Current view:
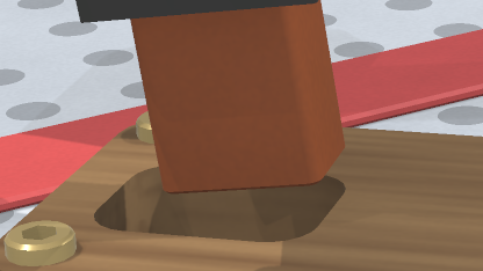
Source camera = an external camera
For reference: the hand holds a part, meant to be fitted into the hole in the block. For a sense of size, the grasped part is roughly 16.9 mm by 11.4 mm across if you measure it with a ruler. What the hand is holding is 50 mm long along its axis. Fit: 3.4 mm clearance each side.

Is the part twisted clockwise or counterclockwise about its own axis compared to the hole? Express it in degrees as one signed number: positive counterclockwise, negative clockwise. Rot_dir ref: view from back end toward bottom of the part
3
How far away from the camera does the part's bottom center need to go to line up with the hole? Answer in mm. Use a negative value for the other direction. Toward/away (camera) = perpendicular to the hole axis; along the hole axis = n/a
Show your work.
Bottom at (255, 170), hole at (221, 201)
Gap along the axis ≈ 3.7 mm
Pushed straight in, it lands at (257, 204)
Its miss has a component of 5.5 px closer to the camera
Scale that way ≈ 3.7 px/mm
Offset = 5.5 / 3.7 = 1.5 mm
Final answer: 1.5
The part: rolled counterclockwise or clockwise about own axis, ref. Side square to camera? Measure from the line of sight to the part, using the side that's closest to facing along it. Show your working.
Across its bottom, its midline runs from (178, 175) to (334, 165)
Square to the camera, that would run from (173, 185) to (337, 155)
So it's rolled about 20° clockwise
Final answer: Clockwise
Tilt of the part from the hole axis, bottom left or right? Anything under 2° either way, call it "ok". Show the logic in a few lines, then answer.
Bottom at (255, 170)
10 mm back along its center line: (239, 77)
If it were straight, that would be at (250, 78)
The difference has a component of 11.1 px left
At about 9.99 px/mm, that's 11.1 / 9.99 = 1.1 mm
Its back end leans asin(1.1 / 10) = 6° that way, so its bottom points right
Final answer: Right
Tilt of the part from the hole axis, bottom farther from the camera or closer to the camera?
Closer
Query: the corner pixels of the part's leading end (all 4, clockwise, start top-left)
(195, 155), (348, 145), (319, 186), (159, 196)
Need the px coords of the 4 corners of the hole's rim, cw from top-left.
(78, 227), (147, 161), (357, 176), (302, 245)
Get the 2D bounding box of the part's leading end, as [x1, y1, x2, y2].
[159, 145, 348, 196]
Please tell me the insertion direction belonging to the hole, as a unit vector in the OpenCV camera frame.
[0.03, 0.95, 0.31]
